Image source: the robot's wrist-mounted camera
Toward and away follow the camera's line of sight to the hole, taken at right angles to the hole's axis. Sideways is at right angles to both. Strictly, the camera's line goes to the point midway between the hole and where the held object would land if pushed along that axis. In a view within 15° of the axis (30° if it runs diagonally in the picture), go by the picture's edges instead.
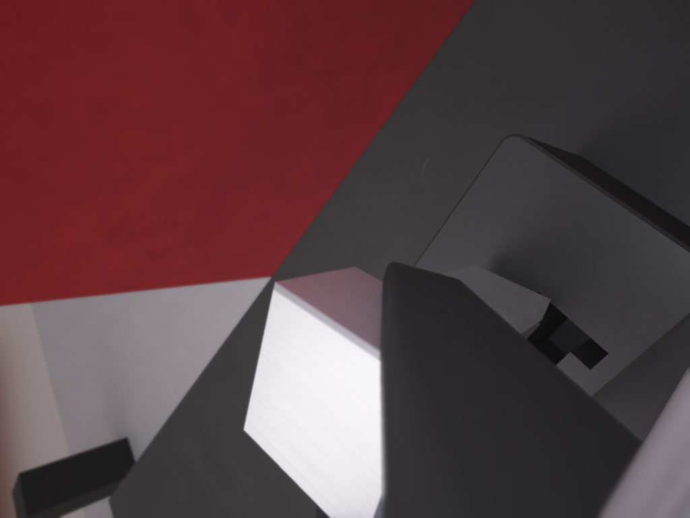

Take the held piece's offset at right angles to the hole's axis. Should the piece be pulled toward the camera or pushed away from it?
pulled
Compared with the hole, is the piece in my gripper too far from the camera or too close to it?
It's too far from the camera.
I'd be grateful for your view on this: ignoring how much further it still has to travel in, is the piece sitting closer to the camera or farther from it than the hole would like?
farther
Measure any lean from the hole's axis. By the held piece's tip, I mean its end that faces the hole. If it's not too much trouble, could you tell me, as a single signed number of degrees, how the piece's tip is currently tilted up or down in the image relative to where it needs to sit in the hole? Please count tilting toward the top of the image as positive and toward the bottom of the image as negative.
+3.9°
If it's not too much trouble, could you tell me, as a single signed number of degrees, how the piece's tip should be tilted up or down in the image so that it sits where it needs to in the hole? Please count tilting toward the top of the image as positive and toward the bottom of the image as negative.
-3.9°
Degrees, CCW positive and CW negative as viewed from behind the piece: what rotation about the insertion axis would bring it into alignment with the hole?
-17.3°
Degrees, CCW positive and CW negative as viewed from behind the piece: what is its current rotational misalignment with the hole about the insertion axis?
17.3°
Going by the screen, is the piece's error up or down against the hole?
The error is up on the screen.
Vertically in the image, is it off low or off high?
High
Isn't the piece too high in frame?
Yes
